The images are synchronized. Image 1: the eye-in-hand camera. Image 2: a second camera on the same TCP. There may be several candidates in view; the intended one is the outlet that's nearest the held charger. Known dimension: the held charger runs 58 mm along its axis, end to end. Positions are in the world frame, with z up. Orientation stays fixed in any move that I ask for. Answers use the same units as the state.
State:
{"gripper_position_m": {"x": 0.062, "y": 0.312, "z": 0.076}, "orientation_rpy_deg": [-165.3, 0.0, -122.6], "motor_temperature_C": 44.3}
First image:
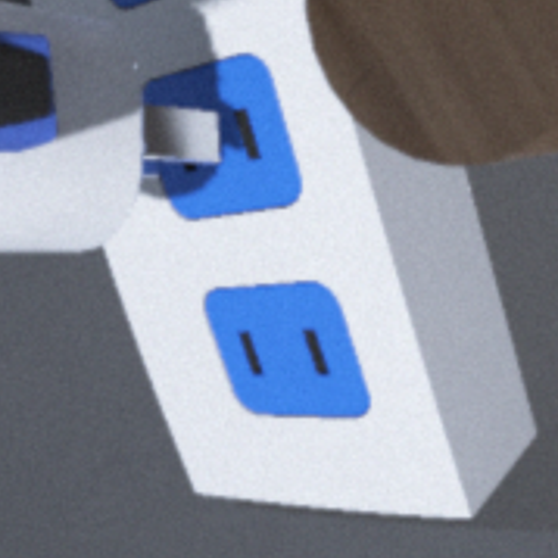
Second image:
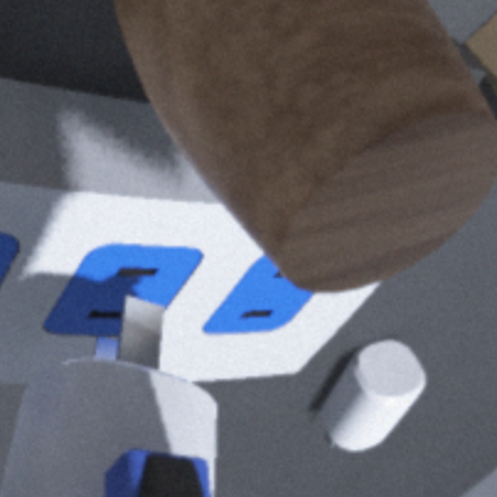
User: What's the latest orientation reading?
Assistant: [-165.3, 0.0, -122.6]
